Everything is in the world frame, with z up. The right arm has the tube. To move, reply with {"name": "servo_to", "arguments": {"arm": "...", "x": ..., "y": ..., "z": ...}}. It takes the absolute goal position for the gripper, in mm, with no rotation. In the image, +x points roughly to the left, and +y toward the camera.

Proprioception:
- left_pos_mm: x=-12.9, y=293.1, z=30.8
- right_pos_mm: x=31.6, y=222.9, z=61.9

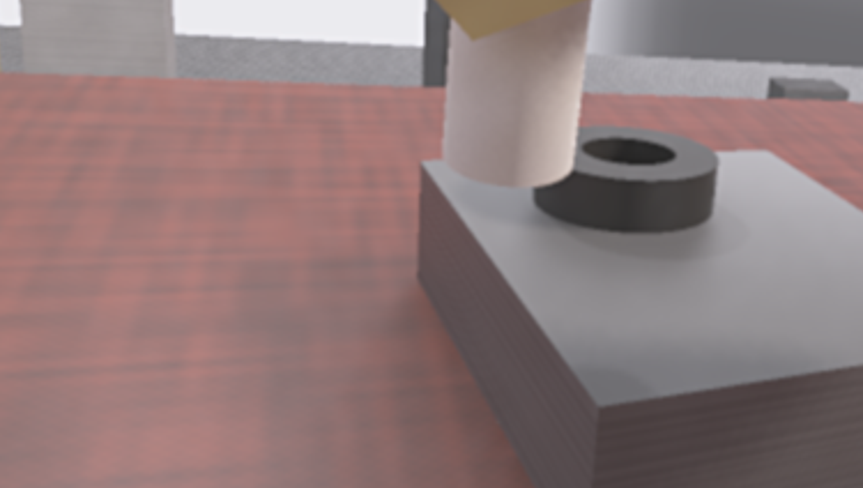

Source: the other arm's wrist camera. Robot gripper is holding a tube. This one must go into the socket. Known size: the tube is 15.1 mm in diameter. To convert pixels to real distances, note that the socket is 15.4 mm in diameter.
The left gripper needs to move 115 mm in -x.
{"name": "servo_to", "arguments": {"arm": "left", "x": -127.9, "y": 293.1, "z": 30.8}}
